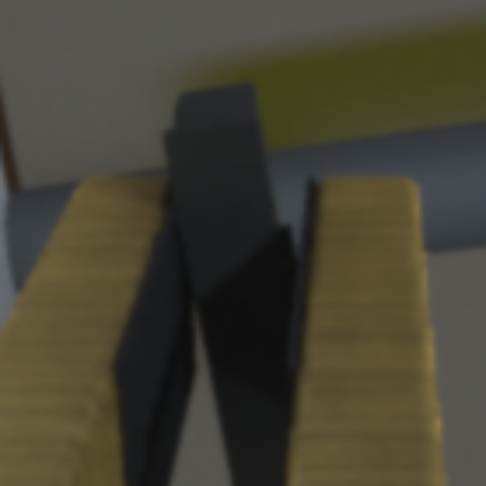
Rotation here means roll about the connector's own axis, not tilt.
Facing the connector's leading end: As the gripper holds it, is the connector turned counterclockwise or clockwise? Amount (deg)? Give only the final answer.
8° clockwise

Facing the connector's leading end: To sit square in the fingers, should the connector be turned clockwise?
no

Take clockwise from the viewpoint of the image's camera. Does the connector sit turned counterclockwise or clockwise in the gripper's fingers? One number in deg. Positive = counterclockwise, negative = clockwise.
8
